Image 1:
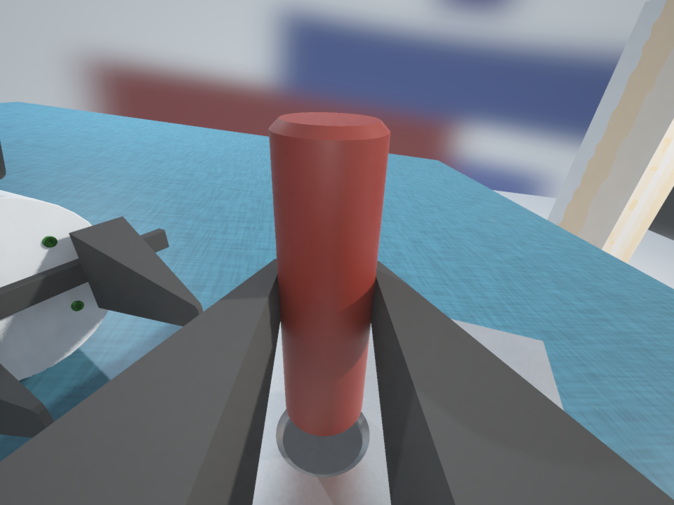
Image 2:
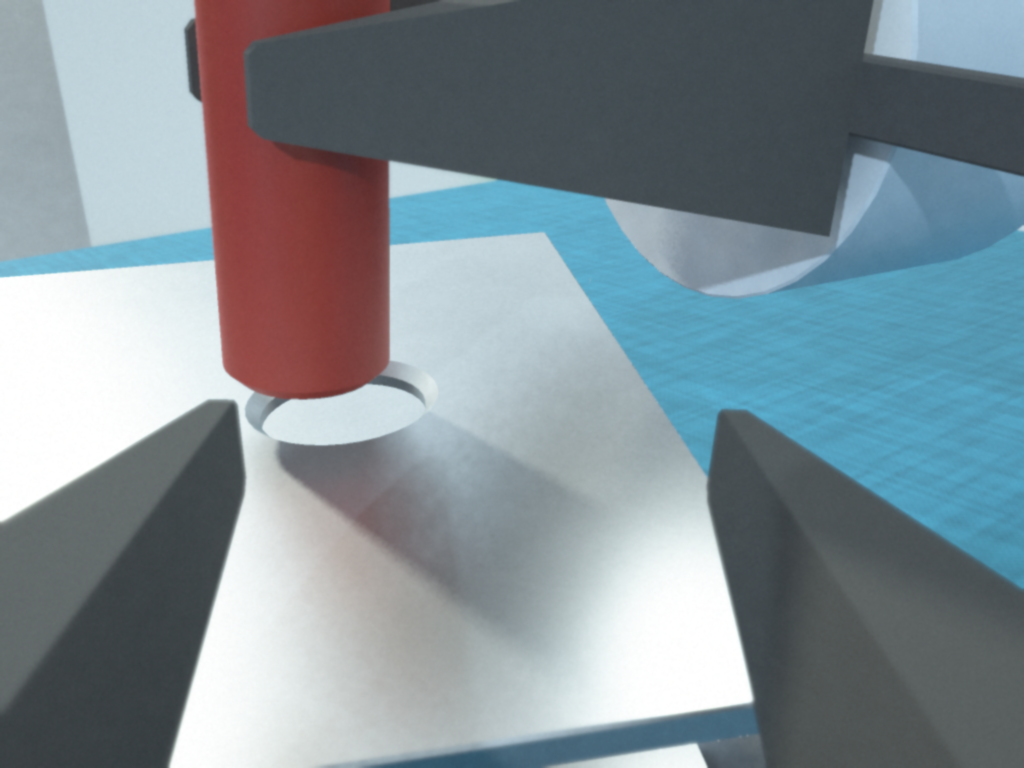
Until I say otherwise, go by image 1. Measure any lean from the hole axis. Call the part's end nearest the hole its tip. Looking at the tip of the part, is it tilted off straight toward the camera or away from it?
Away

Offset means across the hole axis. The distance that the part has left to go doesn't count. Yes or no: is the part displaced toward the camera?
No

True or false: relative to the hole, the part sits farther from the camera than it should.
True

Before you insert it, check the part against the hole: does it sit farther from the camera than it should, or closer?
Farther
